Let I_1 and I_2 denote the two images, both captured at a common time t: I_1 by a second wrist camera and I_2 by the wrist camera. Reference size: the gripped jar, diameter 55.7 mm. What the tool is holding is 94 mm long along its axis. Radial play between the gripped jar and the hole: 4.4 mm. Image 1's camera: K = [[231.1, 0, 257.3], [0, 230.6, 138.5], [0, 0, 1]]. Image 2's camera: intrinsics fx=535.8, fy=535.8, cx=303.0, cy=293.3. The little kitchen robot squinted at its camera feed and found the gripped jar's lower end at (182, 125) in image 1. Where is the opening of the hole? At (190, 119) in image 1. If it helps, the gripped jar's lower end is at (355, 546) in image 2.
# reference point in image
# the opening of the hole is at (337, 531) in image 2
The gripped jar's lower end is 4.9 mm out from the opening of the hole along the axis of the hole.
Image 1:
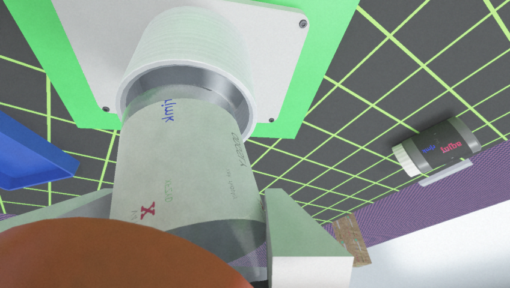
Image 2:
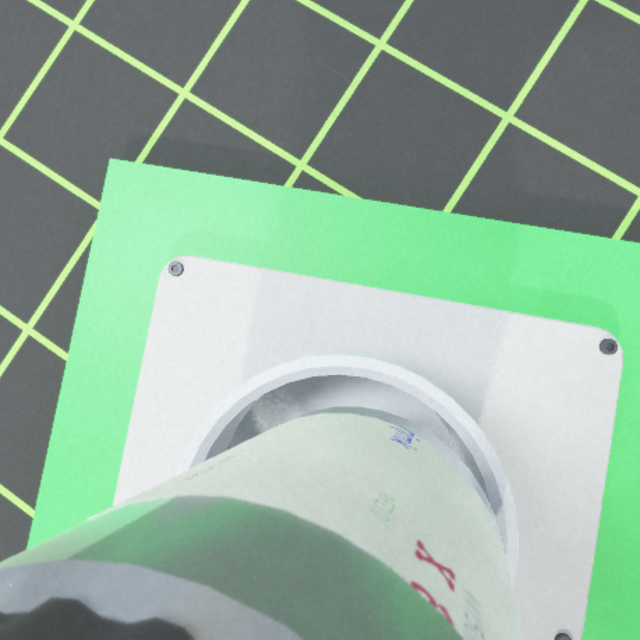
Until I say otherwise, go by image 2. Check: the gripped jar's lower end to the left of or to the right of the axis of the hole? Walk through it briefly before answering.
Leading end at (355, 546), hole at (337, 531)
Gap along the axis ≈ 4.9 mm
Pushed straight in, it lands at (355, 537)
Its miss has a component of 17.3 px right
Scale that way ≈ 4.82 px/mm
Offset = 17.3 / 4.82 = 3.6 mm
So: Right
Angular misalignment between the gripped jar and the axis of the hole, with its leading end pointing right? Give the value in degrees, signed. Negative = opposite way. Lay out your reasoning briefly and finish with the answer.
Leading end at (355, 546)
30 mm back along its center line: (317, 624)
If it were straight, that would be at (356, 628)
The difference has a component of 38.4 px left
At about 6.97 px/mm, that's 38.4 / 6.97 = 5.5 mm
Its tail end leans asin(5.5 / 30) = 11° that way, so its leading end points right
So: 11
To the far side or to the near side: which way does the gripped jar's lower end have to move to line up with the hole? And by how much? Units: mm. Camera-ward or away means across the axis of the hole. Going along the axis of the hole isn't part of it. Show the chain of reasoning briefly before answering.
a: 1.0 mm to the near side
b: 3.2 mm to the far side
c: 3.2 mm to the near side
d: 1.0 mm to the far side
Image 2: leading end at (355, 546), hole at (337, 531)
Image 1: leading end at (182, 125), hole at (190, 119)
Let g be the gap along the axis, d the offset away from image 2's camera, and s the offset to the right in image 2
s ≈ 3.6 mm
In image 2 it looks 2.4 mm out along the axis: 0.33 g + 0.94 d - 0.04 s = 2.4
In image 1 it looks 3.5 mm out along the axis: 0.72 g - 0.67 d + 0.18 s = 3.5
Solving: g = 4.9 mm, d = 1.0 mm
So: a
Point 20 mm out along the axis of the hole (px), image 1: (187, 148)
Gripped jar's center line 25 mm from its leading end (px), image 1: (186, 163)
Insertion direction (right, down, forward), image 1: [-0.09, -0.77, 0.63]
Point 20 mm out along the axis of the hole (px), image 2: (334, 573)
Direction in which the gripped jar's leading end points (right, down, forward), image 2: [0.27, 0.08, 0.96]
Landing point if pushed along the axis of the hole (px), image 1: (183, 118)
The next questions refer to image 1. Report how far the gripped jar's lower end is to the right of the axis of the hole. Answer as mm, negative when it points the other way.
-3.7
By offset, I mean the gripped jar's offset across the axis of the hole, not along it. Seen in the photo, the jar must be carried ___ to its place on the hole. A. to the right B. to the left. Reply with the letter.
A
